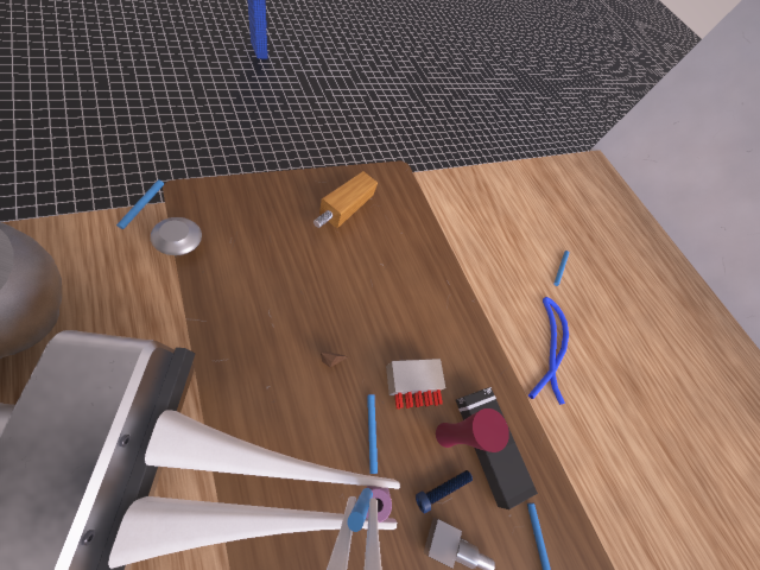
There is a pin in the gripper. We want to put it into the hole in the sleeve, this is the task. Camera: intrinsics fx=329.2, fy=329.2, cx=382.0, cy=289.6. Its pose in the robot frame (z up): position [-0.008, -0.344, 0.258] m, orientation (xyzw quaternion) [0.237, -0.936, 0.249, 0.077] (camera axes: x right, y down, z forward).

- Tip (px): (366,494)
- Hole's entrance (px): (377,505)
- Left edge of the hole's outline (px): (371,505)
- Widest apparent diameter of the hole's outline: 14 px
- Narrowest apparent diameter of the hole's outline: 12 px
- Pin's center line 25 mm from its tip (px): (362,505)
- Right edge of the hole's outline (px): (383,505)
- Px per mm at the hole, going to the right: 2.2
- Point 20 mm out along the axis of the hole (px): (377,514)
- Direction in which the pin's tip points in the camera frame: [0.03, 0.40, 0.92]
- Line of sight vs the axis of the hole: 9°
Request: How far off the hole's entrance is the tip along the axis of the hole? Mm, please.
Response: Can't tell exactly from nearly end-on: roughly 0 to 6 mm. A side view would settle it.
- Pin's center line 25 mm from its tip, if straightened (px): (365,504)
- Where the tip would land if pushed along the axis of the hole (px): (366,494)
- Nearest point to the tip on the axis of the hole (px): (377,505)
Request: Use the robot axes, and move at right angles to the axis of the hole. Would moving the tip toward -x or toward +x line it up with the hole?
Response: -x
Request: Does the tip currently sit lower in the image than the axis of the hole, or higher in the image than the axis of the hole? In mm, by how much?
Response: 4.3 mm higher
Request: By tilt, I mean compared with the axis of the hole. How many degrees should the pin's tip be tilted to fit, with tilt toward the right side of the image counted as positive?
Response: -3°
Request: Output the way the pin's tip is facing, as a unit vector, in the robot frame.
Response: [-0.24, -0.16, -0.96]
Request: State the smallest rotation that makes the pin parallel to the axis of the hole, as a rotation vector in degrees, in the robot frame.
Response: [1, -2, 0]
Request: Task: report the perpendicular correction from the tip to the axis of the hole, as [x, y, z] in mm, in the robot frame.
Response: [-6.1, 2.0, 1.0]
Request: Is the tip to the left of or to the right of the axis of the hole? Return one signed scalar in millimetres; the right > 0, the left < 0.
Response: -4.8
